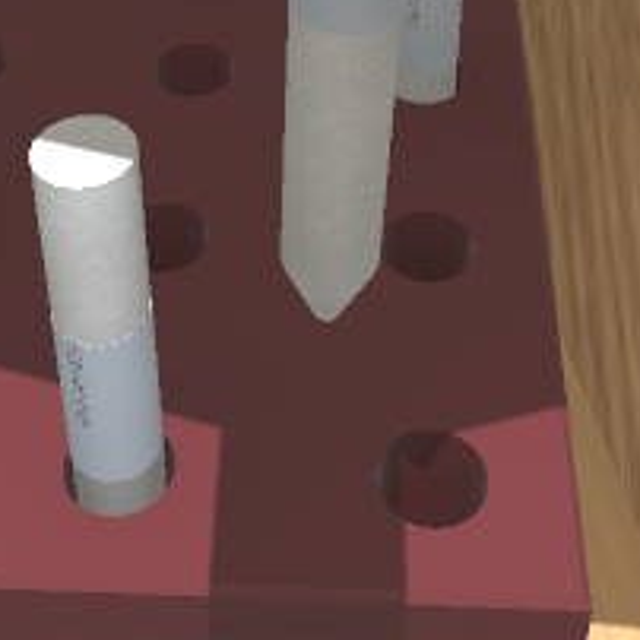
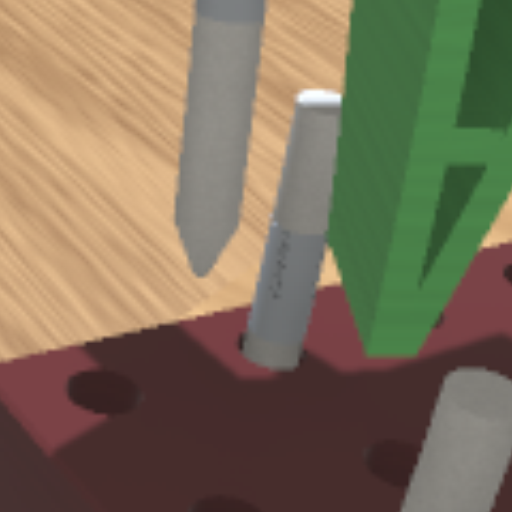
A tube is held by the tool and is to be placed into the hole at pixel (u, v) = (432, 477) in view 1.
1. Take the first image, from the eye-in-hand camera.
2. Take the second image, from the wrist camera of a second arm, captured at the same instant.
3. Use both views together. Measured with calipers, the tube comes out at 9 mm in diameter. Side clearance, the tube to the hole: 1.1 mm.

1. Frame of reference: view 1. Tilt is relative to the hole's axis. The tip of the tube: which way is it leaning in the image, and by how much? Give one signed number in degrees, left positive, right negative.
2°
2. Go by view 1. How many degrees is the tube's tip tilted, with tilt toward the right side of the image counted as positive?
-2°
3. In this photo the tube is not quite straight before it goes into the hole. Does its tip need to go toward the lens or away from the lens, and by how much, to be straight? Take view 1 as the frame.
Toward the lens, 3°
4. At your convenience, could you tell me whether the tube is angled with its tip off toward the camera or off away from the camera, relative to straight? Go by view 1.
Away
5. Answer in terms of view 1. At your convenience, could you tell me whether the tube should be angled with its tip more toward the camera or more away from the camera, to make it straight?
Toward
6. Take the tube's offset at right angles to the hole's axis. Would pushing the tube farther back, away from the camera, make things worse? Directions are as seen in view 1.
Yes
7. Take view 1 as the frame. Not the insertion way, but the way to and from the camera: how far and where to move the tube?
2.9 mm closer to the camera
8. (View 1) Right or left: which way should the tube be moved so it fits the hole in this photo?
right
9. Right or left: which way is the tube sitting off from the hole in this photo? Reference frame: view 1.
left
